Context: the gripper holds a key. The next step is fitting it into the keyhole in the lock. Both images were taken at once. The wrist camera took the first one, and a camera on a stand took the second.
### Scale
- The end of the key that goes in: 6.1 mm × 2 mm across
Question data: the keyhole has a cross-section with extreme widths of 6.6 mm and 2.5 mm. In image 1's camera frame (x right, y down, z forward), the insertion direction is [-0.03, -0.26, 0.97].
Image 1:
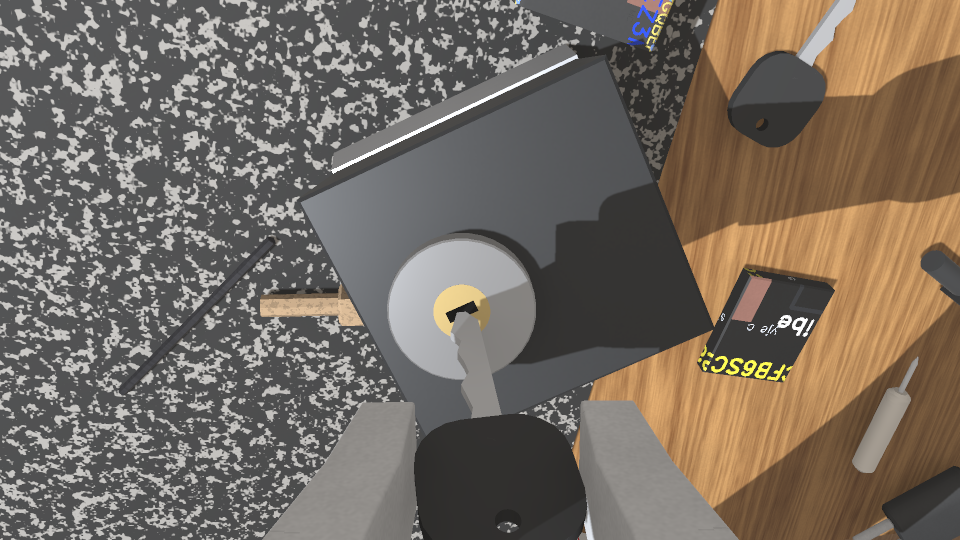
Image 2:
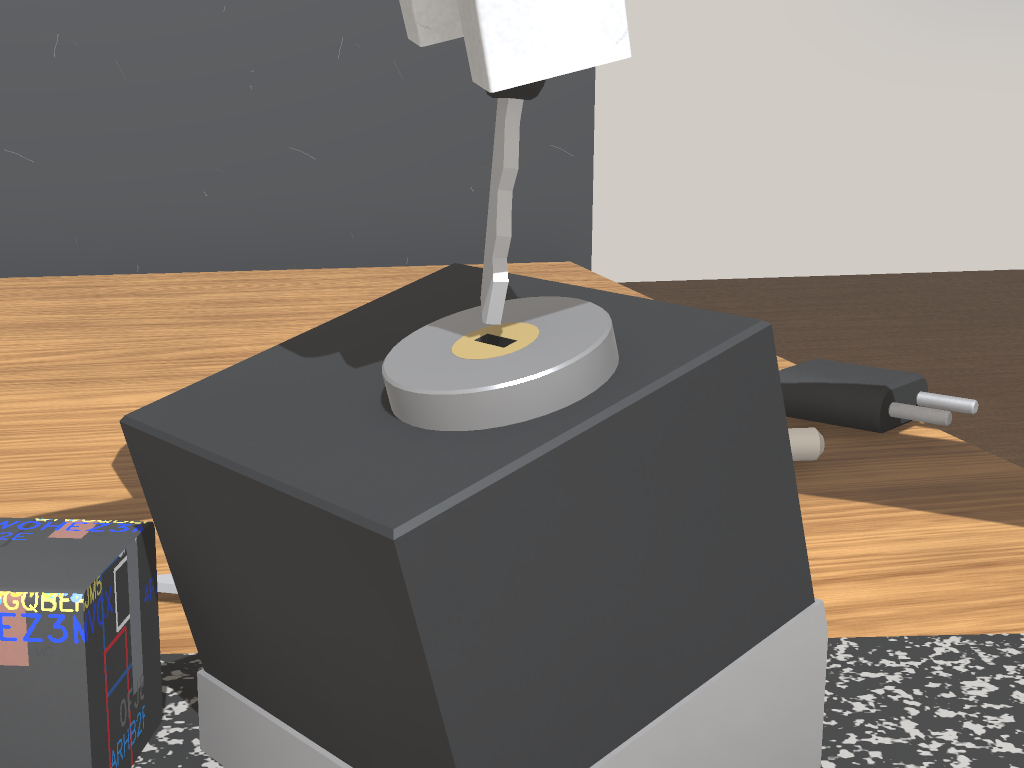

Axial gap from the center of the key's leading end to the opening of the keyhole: 2.6 mm
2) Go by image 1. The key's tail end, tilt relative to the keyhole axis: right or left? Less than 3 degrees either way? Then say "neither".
Right
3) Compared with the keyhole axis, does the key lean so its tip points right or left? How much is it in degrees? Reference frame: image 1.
Left, 10 degrees
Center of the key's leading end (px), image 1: (461,315)
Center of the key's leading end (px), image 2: (491,323)
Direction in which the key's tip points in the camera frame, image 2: [-0.09, 0.98, 0.16]
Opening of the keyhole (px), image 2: (495,340)
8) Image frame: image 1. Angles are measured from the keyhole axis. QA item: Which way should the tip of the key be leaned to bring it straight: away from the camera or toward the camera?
The tip should be leaned 20° away from the camera.
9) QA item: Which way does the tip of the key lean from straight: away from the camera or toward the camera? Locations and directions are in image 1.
The tip leans 20° toward the camera.
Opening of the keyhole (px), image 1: (461,311)
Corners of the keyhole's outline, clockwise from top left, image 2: (473,340), (487,333), (518,340), (503,348)
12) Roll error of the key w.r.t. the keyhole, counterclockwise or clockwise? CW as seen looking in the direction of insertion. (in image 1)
Clockwise
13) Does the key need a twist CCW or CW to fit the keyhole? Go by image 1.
It needs a 24° twist CCW.
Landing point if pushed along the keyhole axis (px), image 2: (495,340)
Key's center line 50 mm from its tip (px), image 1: (506,523)
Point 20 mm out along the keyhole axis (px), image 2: (462,200)
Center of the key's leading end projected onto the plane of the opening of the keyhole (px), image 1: (461,311)
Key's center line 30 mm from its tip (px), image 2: (511,97)
